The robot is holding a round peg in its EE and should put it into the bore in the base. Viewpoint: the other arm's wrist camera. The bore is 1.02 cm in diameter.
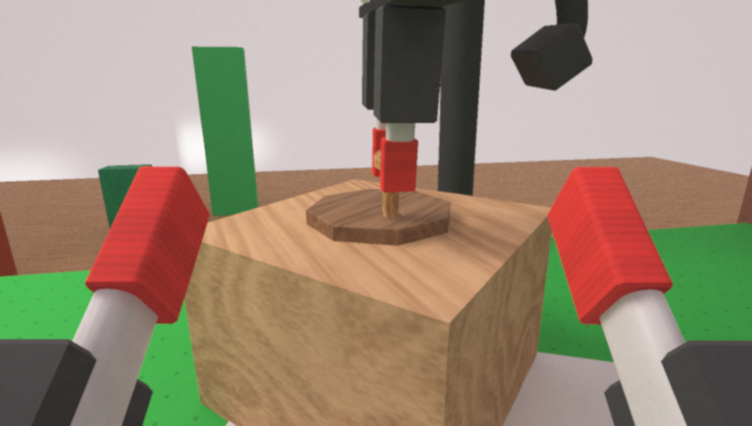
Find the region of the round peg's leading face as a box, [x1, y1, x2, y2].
[384, 212, 397, 219]
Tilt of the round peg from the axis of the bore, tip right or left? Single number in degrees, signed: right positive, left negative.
1
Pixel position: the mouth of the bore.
(393, 213)
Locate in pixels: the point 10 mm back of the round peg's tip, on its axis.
(390, 199)
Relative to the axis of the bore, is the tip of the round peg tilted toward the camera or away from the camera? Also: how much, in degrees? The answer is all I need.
16° away
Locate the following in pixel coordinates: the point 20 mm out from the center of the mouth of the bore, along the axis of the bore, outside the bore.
(393, 178)
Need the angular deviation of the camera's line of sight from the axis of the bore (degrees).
73
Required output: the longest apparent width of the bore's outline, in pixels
18
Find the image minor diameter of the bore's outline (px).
5
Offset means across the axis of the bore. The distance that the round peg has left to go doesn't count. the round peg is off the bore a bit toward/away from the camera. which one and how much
toward, 7.9 mm
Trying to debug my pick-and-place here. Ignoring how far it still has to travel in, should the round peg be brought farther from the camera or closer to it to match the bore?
Farther
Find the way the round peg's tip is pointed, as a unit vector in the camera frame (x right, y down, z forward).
[0.03, 0.85, 0.53]
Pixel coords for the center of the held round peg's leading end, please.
(390, 215)
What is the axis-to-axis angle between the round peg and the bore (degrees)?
16
